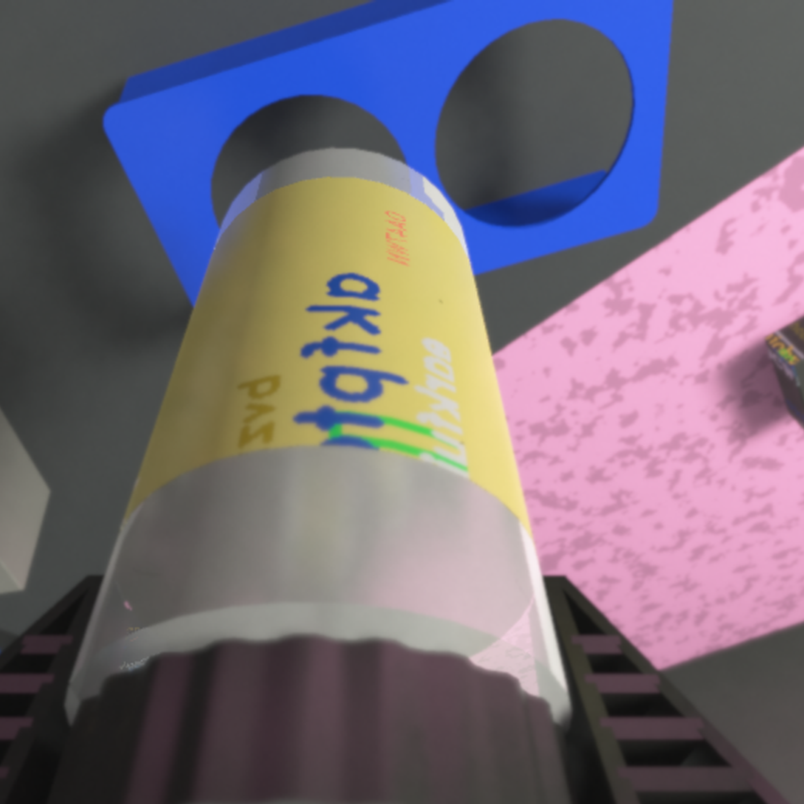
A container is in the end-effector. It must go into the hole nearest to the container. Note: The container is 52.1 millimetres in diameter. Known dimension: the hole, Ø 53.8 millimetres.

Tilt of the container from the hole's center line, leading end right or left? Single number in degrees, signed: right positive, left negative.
8

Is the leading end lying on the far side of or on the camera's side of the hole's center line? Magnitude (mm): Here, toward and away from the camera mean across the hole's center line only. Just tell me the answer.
6 mm to the camera's side

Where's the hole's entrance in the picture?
(312, 200)

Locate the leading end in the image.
(342, 268)

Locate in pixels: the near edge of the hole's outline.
(289, 96)

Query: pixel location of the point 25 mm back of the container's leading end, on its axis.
(339, 338)

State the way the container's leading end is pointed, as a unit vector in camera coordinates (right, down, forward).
[0.00, -0.68, 0.73]

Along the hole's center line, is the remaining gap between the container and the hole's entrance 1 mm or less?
no

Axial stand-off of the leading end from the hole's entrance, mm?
47 mm

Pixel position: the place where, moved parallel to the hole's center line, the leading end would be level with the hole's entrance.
(321, 177)

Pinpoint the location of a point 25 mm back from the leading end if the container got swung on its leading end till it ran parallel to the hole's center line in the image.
(358, 337)
